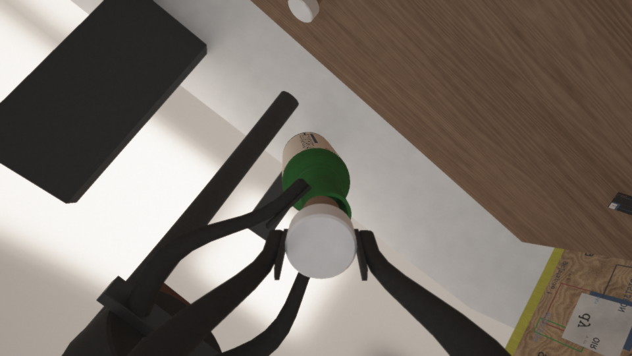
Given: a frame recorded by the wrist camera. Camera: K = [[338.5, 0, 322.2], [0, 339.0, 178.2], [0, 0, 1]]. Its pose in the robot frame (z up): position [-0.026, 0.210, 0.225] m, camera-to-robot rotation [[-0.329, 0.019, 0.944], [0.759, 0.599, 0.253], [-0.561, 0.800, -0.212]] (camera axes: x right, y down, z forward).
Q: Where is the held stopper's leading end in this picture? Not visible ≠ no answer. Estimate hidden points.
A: [321, 214]
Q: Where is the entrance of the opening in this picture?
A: [327, 215]
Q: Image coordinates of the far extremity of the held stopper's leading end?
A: [326, 231]
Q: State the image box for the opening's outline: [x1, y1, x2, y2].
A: [307, 196, 348, 234]
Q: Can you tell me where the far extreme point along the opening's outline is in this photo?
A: [333, 233]
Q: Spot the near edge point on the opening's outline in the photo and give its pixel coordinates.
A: [321, 197]
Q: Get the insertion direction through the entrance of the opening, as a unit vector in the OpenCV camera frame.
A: [-0.11, -0.26, 0.96]
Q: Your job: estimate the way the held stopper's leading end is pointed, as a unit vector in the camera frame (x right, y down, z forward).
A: [0.00, -0.28, 0.96]
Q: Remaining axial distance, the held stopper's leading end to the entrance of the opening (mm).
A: 4.9 mm
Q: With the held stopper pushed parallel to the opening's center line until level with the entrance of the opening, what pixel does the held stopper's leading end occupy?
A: [320, 210]
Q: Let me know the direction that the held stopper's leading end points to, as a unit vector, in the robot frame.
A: [0.90, 0.07, -0.43]
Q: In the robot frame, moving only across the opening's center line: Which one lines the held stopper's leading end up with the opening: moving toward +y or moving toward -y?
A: +y
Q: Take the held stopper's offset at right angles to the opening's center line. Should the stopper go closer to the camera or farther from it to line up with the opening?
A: Farther
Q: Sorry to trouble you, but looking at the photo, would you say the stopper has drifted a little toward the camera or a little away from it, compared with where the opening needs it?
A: toward
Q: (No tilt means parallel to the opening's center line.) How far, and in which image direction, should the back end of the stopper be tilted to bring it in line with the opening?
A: 6° to the right
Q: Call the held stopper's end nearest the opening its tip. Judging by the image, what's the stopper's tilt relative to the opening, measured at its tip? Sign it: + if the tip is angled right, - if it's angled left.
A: 6°
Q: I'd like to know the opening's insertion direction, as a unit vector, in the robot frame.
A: [0.94, 0.00, -0.35]
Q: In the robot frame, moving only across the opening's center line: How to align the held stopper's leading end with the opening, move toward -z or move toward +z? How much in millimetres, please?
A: 0.3 mm -z
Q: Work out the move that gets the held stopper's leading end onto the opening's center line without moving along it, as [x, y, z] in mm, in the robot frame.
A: [-0.1, 5.0, -0.3]
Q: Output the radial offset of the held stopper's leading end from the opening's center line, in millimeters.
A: 5.0
